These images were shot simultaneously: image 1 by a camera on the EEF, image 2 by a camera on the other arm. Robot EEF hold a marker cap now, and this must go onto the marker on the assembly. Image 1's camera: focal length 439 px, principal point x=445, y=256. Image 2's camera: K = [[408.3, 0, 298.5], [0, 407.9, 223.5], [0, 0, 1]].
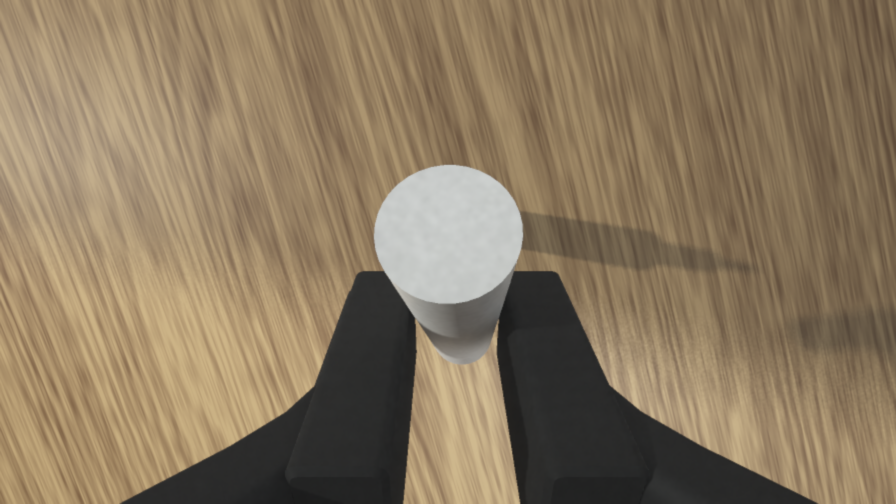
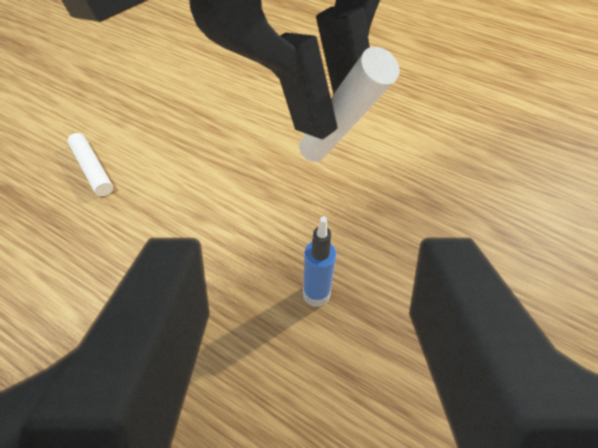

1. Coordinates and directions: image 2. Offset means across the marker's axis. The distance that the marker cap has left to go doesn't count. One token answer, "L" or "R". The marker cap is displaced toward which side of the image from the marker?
L

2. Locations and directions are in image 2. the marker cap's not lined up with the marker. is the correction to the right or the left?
to the right

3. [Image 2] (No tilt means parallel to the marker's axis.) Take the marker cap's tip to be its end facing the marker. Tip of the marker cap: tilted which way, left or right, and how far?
19° to the left

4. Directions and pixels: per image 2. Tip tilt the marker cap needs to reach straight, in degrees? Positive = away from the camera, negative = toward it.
-16°

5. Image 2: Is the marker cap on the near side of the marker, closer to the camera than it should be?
No

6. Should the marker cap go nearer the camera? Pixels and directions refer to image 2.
Yes

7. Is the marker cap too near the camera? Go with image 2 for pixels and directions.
No
